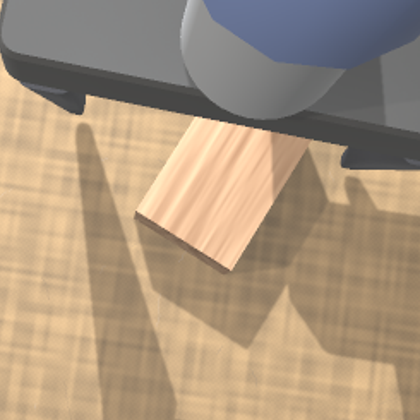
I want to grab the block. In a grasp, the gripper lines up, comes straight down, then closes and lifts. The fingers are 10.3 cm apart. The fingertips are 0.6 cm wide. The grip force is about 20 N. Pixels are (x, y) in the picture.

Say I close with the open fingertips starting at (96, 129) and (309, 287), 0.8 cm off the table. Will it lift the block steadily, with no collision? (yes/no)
yes
